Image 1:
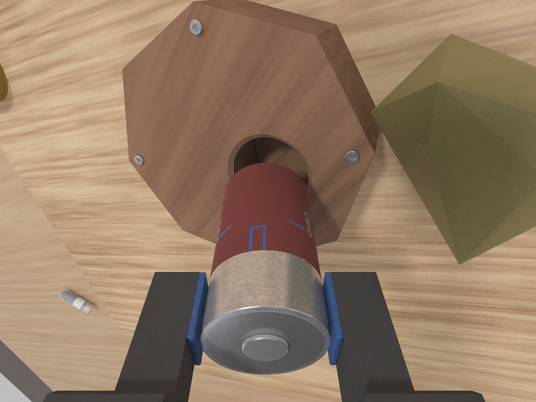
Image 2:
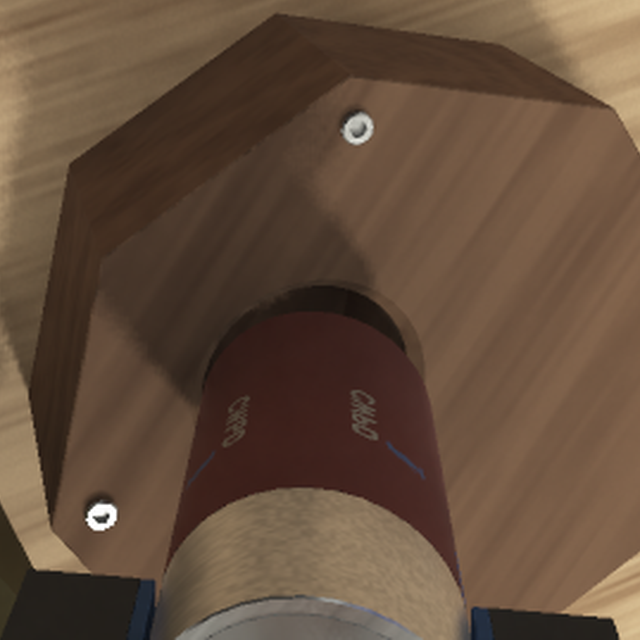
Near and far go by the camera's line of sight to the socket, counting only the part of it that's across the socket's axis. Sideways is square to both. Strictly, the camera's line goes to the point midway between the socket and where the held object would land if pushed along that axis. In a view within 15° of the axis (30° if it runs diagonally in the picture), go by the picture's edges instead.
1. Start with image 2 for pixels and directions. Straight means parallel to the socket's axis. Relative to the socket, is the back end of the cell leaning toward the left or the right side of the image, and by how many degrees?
Toward the left side, 15 degrees
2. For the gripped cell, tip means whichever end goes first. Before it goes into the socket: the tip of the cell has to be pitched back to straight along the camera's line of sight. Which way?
Toward the lens
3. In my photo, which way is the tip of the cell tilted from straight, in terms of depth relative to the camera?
Away from the camera
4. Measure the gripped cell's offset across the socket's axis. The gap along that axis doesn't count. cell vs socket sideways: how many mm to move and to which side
1.4 mm, right
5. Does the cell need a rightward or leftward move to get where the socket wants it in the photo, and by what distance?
Rightward, 1.4 mm
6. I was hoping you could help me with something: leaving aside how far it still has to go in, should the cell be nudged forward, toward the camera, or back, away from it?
back
